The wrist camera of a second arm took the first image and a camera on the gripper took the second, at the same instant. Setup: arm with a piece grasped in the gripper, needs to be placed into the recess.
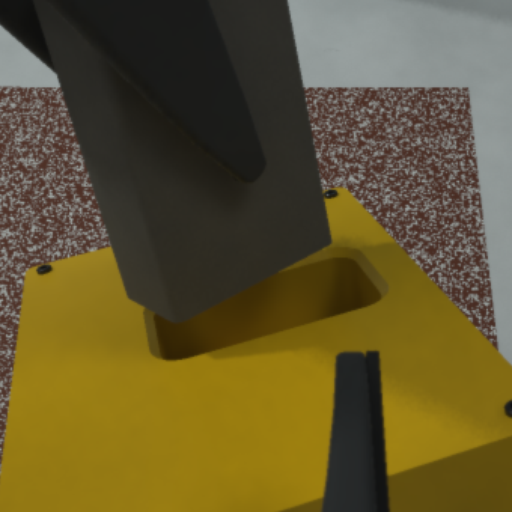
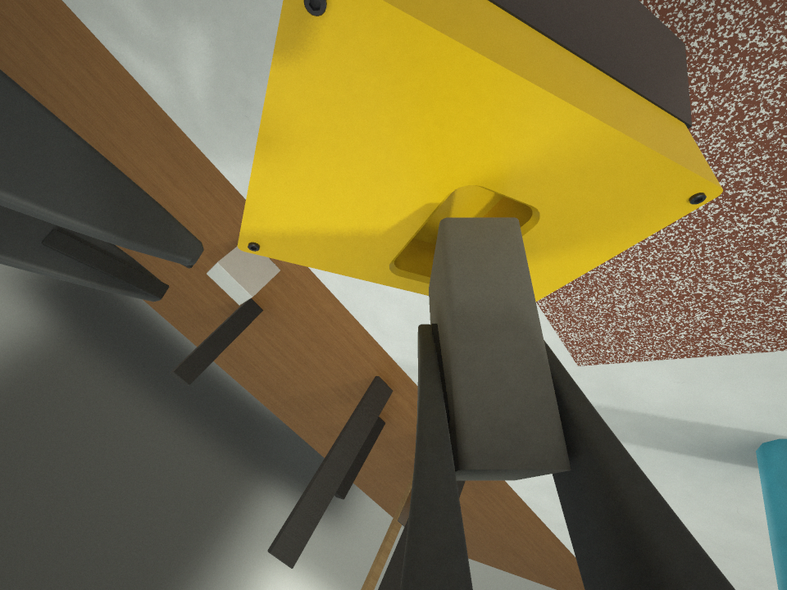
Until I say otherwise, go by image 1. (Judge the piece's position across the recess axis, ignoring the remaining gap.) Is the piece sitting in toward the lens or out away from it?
in

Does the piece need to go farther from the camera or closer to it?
Farther from the camera, by 0.9 mm.
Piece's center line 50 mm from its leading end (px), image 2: [485, 411]
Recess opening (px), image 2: [457, 246]
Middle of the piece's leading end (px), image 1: [231, 268]

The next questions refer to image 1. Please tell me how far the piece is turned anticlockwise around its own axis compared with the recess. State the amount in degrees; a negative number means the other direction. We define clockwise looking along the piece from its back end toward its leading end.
26

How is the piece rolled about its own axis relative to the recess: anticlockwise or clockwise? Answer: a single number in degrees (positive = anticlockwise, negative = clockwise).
26
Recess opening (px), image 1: [263, 298]
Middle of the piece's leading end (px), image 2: [467, 260]

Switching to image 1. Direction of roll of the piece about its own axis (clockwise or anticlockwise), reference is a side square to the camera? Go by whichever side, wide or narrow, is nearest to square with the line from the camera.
Anticlockwise
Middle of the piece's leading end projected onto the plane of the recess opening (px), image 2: [464, 237]
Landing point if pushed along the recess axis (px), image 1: [241, 305]
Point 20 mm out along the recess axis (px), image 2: [462, 293]
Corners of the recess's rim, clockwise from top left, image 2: [462, 184], [542, 215], [453, 287], [388, 270]
